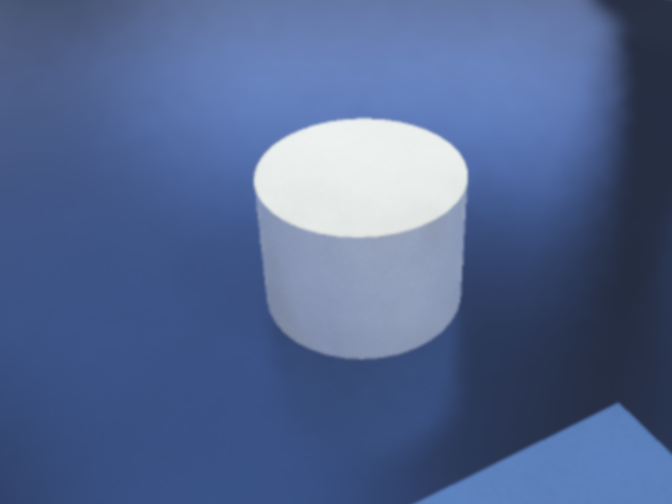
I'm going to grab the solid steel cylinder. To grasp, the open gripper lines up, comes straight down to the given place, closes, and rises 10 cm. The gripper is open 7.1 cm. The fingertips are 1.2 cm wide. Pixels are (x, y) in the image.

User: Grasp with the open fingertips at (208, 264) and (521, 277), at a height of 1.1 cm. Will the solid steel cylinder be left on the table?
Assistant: No
